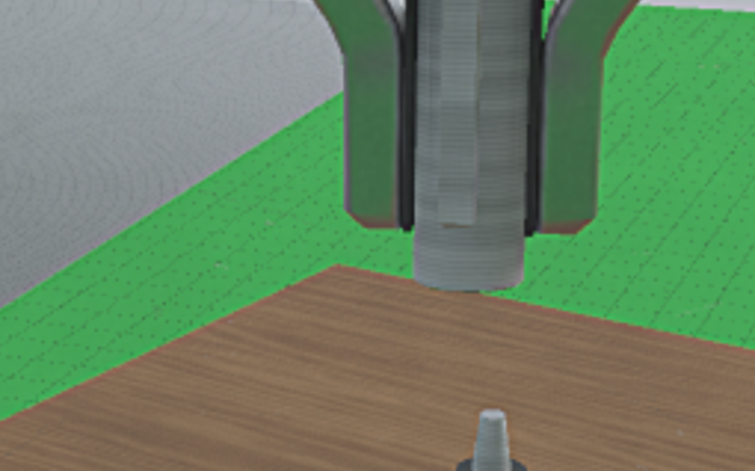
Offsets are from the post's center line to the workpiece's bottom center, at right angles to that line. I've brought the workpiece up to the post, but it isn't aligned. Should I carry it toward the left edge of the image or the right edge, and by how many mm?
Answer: The right edge, 3 mm
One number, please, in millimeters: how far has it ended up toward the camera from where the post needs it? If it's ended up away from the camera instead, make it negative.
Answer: +2 mm
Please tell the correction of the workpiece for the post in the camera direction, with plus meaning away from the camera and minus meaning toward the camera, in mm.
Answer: +2 mm
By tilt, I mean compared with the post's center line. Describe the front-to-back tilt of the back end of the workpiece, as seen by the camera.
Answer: Leaning away from the camera
